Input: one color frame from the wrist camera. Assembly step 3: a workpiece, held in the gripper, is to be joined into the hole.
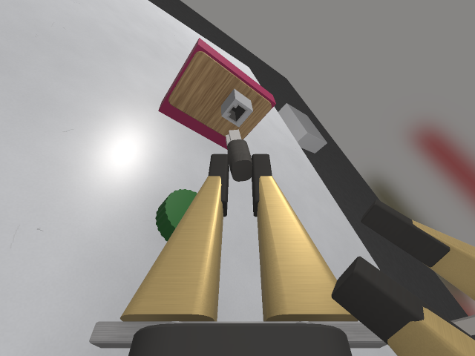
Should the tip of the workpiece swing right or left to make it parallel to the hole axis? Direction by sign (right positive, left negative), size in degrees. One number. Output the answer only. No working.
5
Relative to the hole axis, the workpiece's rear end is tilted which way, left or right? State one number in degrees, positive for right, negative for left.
5
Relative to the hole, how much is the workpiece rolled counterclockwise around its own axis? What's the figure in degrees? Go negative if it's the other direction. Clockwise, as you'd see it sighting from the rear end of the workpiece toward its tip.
38
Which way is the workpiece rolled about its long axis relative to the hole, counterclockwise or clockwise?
Counterclockwise
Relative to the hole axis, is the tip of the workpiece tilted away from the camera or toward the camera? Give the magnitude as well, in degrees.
1° away
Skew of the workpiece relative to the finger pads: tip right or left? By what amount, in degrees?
9° left
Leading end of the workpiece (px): (233, 137)
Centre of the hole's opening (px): (237, 113)
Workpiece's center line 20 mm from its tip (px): (238, 155)
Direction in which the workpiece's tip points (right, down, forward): [-0.16, -0.66, 0.73]
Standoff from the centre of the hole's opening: 30.2 mm
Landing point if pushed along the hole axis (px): (231, 114)
